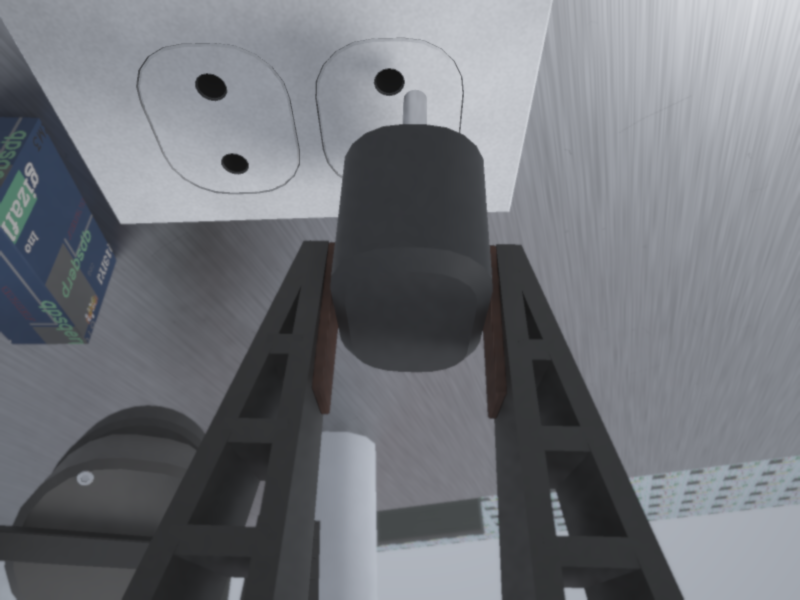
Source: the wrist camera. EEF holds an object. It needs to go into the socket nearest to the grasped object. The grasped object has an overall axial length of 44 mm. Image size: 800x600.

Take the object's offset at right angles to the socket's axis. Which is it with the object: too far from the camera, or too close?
Too close to the camera, 1 mm.

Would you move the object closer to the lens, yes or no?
No

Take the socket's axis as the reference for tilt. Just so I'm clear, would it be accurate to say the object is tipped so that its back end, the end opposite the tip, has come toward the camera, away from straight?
No

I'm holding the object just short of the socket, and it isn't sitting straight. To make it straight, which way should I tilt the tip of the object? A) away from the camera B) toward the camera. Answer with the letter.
A

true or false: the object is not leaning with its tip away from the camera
true

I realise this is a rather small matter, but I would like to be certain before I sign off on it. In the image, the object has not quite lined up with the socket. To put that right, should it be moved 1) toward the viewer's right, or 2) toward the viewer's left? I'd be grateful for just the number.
2

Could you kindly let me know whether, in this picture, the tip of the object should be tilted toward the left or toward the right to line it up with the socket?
The tip should be tilted toward the left.

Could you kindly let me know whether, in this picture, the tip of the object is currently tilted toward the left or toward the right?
The tip is tilted toward the right.

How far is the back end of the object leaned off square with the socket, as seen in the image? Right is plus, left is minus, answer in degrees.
-4°
